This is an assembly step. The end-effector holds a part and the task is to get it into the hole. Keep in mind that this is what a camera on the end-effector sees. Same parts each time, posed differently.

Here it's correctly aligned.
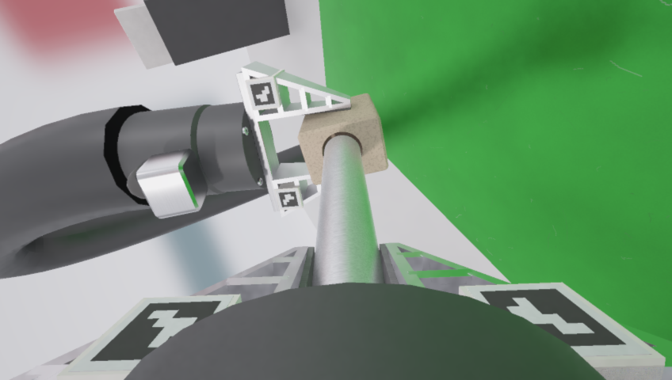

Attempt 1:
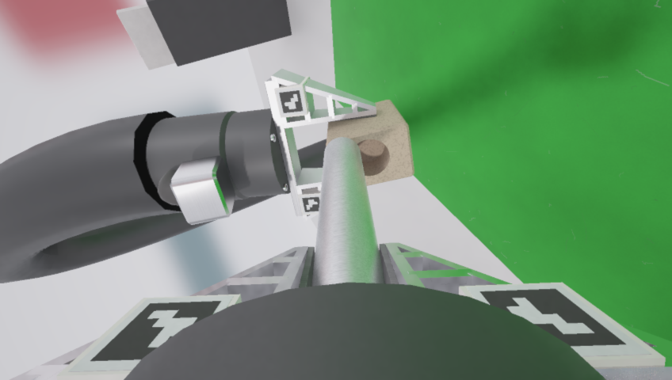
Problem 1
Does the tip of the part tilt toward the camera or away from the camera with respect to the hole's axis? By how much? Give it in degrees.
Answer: 1° away
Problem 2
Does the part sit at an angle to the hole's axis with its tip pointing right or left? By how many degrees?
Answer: 0°

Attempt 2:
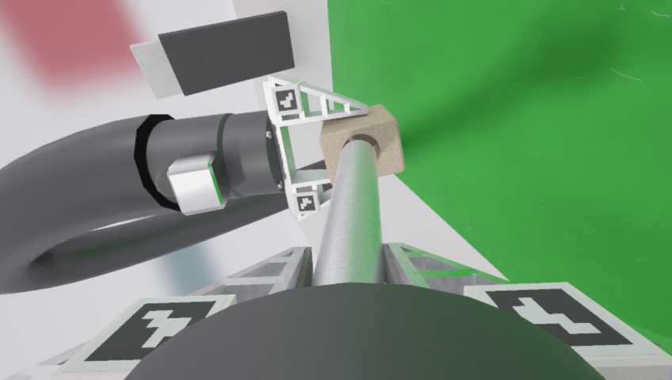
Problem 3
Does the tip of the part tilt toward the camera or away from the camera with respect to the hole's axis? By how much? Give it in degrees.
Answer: 2° toward
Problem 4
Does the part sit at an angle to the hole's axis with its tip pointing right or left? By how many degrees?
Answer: 6° right

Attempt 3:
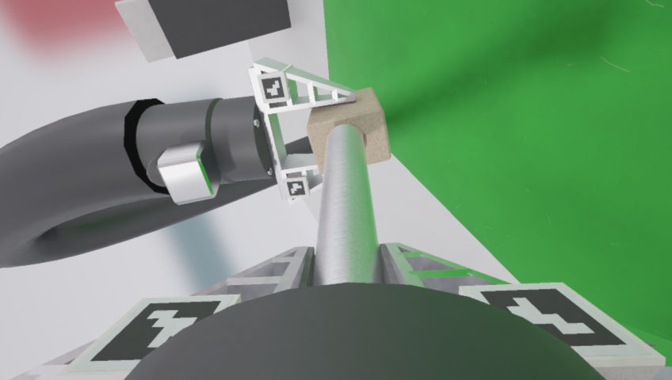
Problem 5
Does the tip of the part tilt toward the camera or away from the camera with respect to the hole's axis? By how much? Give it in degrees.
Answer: 3° toward
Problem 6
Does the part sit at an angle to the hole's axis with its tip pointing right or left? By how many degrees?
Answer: 1° right

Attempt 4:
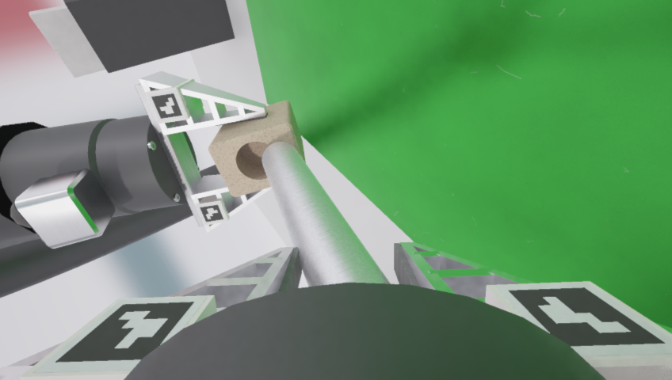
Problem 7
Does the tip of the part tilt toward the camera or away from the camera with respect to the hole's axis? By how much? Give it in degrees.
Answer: 3° away
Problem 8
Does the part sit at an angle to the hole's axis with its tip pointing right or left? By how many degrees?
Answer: 11° left

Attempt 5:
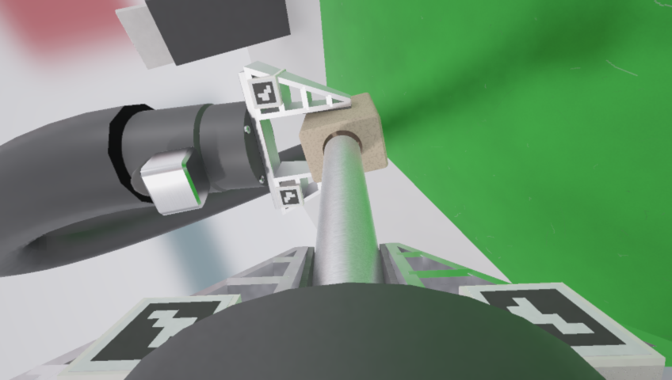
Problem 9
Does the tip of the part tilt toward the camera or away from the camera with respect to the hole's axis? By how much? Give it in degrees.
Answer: 0°
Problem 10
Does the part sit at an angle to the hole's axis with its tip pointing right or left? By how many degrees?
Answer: 0°
